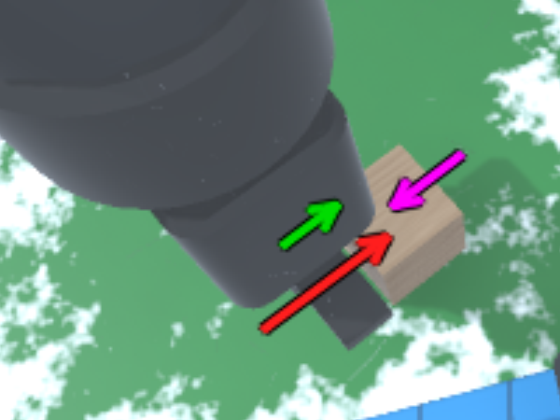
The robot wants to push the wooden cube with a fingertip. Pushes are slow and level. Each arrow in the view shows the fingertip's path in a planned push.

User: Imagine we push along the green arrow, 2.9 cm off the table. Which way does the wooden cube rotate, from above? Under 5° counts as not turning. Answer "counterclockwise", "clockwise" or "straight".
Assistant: clockwise
